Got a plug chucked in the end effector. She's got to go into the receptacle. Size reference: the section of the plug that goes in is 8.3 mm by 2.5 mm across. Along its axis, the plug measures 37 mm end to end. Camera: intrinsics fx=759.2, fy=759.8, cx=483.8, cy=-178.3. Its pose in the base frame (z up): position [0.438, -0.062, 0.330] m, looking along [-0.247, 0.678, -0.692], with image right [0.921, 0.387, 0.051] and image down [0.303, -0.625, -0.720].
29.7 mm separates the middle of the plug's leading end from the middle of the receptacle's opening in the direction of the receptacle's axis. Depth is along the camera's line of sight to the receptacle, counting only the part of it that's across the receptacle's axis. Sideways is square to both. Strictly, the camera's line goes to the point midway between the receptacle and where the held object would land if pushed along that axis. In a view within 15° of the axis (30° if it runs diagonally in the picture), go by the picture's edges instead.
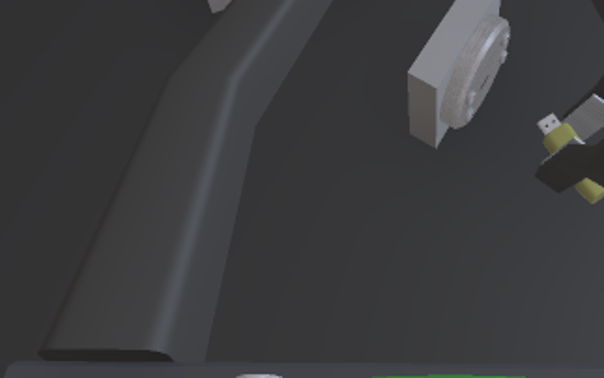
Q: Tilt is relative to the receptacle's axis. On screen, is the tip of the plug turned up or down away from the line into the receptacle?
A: up

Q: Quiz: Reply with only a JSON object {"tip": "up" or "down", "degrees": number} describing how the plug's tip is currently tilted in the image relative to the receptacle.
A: {"tip": "up", "degrees": 24}

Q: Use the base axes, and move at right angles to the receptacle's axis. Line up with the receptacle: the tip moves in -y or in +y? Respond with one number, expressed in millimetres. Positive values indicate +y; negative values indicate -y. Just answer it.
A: 1.1

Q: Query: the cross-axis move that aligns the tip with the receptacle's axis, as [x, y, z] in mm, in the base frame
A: [0.1, 1.1, 0.0]

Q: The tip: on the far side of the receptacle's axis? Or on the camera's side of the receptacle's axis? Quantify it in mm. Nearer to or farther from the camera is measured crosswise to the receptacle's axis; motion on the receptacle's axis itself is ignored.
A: Can't tell exactly from this view: probably between 6.0 mm to the camera's side and 13.0 mm to the far side. I'd look again from closer, or from another side.

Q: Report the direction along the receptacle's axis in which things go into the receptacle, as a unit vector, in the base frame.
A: [-1.00, 0.10, 0.00]

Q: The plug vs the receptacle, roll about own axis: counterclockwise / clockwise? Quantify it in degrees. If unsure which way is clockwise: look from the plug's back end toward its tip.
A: Hard to tell from this view: somewhere between 23 degrees clockwise and 19 degrees counterclockwise. I'd look again from closer, or from another side.

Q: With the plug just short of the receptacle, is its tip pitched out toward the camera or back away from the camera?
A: Back away from the camera

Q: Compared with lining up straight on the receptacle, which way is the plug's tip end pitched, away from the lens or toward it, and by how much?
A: Away from the lens, 15°

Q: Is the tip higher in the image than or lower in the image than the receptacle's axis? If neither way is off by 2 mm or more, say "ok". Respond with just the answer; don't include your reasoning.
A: ok

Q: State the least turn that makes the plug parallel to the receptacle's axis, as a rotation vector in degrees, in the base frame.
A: [0, 3, 28]
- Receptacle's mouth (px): [484, 83]
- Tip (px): [545, 118]
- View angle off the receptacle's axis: 80 degrees
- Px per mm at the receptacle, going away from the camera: 0.4
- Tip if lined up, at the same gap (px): [546, 116]
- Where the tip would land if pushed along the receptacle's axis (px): [482, 85]
